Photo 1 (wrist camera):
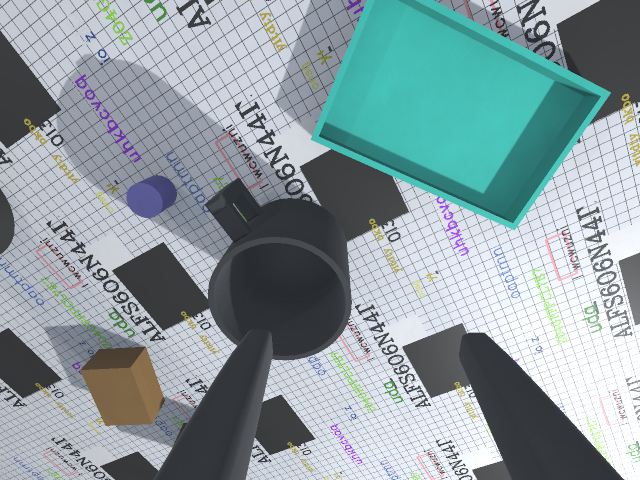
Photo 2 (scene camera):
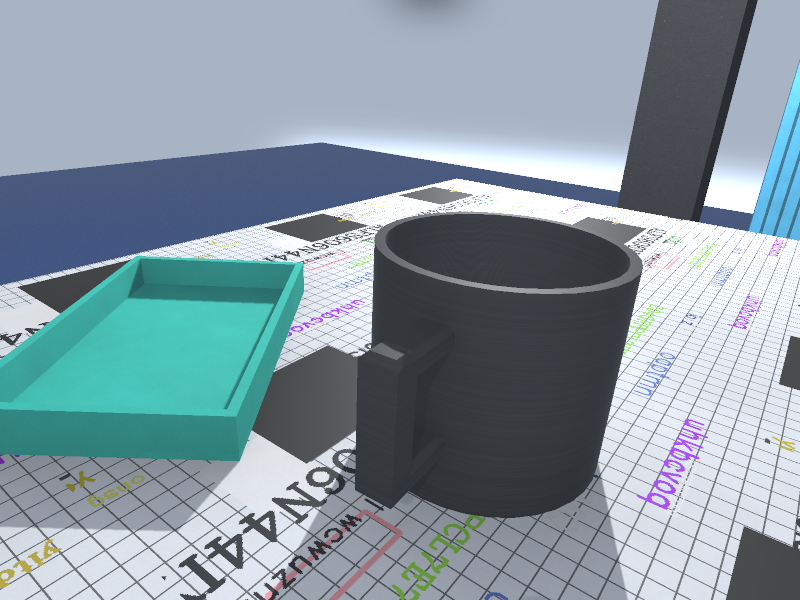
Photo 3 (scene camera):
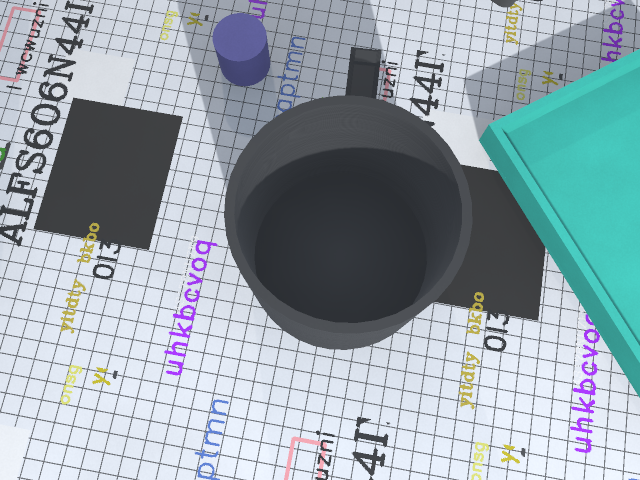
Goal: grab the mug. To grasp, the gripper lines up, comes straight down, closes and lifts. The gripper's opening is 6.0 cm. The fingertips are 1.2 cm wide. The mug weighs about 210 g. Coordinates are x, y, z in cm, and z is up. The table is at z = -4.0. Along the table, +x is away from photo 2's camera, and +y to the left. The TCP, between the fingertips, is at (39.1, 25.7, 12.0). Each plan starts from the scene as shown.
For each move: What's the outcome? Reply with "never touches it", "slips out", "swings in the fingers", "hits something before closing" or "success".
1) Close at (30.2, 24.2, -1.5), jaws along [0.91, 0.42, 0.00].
slips out
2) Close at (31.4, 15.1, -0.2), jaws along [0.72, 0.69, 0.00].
hits something before closing
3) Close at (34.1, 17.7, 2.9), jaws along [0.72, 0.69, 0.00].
success
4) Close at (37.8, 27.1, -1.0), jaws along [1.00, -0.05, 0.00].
never touches it
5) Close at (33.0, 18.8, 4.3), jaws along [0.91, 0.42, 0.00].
never touches it
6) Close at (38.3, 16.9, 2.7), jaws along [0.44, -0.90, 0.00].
success
